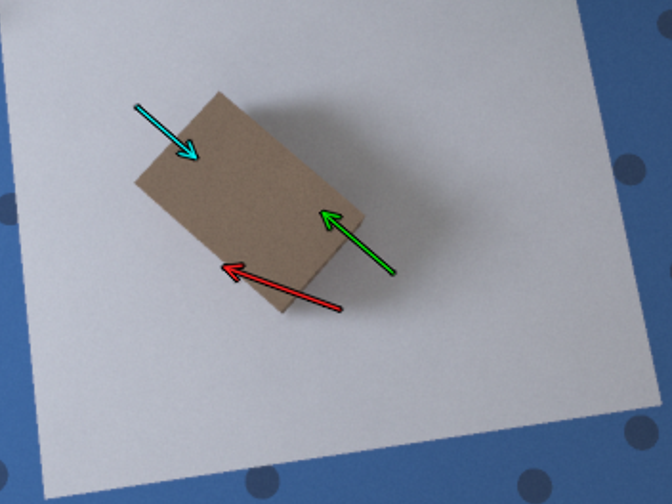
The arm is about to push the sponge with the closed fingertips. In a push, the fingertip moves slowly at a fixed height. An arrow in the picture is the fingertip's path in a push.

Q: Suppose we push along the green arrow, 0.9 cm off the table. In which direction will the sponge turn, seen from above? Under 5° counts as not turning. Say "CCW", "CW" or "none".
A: CCW
